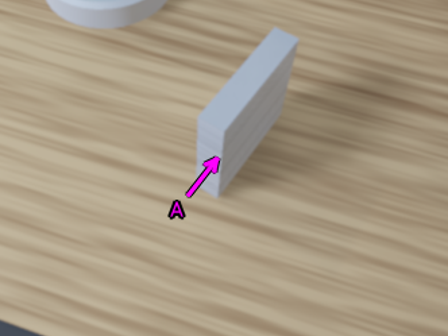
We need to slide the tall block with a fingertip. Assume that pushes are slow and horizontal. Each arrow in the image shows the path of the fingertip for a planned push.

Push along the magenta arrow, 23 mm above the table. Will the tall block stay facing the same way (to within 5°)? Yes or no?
Yes
